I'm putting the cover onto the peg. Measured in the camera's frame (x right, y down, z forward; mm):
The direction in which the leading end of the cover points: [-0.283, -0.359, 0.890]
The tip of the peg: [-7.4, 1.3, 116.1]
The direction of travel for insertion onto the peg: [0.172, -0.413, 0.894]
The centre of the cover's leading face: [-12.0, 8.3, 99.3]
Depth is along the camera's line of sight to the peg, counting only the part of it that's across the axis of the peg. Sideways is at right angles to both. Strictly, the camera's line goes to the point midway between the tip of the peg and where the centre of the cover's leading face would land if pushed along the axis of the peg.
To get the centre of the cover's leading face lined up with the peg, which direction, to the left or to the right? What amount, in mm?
right, 1.6 mm
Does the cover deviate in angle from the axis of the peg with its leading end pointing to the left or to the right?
left
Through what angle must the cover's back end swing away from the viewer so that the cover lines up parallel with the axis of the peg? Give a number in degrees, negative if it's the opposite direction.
15.5
